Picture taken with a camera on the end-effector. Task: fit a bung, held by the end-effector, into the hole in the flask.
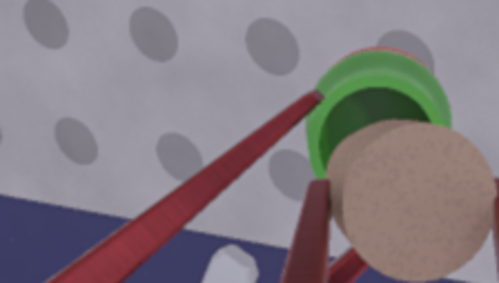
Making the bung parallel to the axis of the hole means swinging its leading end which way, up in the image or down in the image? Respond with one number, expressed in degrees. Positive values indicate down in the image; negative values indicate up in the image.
0
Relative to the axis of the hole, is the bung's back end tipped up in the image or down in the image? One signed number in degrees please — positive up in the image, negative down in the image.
0
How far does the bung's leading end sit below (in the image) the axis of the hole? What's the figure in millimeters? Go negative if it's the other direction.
+2.7
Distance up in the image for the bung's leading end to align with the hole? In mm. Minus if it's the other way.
+2.7
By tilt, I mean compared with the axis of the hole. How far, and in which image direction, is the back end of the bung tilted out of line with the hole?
13° to the right
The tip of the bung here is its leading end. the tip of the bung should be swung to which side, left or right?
right
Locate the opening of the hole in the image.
(377, 145)
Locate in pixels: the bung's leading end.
(374, 177)
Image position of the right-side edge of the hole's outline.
(436, 145)
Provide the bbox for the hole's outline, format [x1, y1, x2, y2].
[319, 86, 436, 203]
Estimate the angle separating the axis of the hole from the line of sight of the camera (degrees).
6°
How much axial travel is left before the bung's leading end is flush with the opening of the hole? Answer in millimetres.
Can't tell exactly from nearly end-on: about 21 to 45 mm. A side view would help.
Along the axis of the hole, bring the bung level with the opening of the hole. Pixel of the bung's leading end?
(375, 159)
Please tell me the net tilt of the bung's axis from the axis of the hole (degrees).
13°
